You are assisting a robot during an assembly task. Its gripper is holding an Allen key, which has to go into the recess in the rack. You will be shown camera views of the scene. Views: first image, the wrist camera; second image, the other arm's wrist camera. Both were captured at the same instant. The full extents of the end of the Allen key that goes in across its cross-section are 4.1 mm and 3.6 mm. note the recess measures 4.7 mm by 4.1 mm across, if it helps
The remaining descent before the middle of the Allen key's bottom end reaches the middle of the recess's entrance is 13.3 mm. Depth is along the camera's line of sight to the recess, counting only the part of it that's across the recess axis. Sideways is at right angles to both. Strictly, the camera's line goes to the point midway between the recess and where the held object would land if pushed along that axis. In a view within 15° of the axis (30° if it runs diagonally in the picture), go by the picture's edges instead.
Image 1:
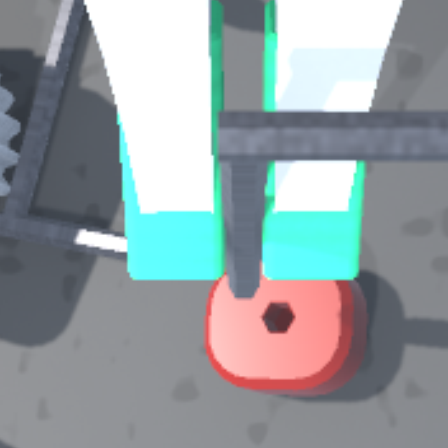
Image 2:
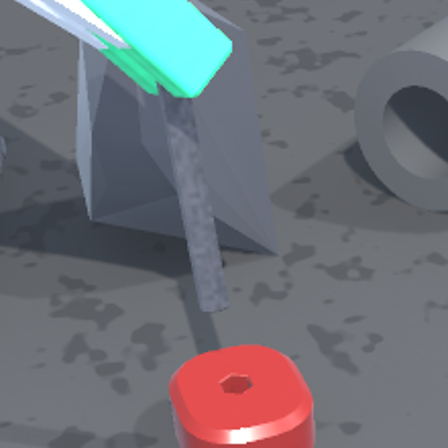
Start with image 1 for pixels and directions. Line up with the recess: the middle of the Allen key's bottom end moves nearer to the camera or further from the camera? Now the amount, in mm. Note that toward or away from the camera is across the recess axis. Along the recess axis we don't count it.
nearer, 1.0 mm
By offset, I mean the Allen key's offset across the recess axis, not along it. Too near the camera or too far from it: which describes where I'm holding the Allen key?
Too far from it.
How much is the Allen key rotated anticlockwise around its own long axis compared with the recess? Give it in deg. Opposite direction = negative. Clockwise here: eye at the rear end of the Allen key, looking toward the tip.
3.7
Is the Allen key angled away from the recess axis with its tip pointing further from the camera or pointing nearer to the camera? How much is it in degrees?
further, 18.7°
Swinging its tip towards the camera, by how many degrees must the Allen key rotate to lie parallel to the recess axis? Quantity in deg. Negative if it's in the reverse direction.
18.7
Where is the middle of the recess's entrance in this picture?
(278, 317)
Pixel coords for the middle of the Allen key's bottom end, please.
(243, 285)
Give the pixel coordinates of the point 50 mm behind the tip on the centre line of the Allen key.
(243, 187)
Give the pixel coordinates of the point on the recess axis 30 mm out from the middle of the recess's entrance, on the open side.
(194, 275)
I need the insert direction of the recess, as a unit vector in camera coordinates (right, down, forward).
[0.34, 0.23, 0.91]
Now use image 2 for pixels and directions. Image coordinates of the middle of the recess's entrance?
(236, 383)
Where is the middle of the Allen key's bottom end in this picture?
(215, 309)
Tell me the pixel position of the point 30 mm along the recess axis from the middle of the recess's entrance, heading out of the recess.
(217, 194)
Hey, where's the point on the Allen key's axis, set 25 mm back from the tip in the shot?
(179, 119)
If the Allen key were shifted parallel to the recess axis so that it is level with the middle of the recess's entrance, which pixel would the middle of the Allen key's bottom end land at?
(223, 387)
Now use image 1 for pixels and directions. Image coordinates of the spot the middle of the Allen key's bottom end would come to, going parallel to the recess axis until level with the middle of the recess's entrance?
(277, 303)
